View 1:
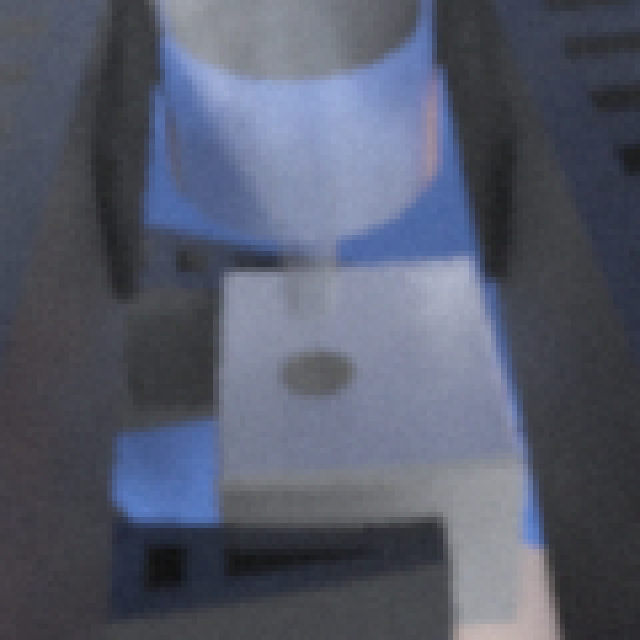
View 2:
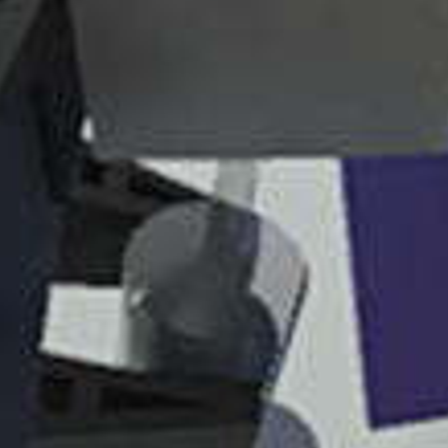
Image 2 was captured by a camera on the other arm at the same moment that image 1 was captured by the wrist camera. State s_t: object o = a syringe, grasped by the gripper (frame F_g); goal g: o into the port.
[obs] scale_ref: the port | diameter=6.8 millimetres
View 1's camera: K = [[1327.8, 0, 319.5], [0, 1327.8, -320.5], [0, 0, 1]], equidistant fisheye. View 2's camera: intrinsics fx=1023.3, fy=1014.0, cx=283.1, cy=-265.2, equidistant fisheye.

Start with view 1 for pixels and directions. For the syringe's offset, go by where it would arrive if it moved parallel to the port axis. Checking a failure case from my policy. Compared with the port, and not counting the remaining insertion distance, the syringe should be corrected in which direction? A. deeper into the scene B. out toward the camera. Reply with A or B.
A

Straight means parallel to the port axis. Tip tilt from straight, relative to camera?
10° away from the camera.
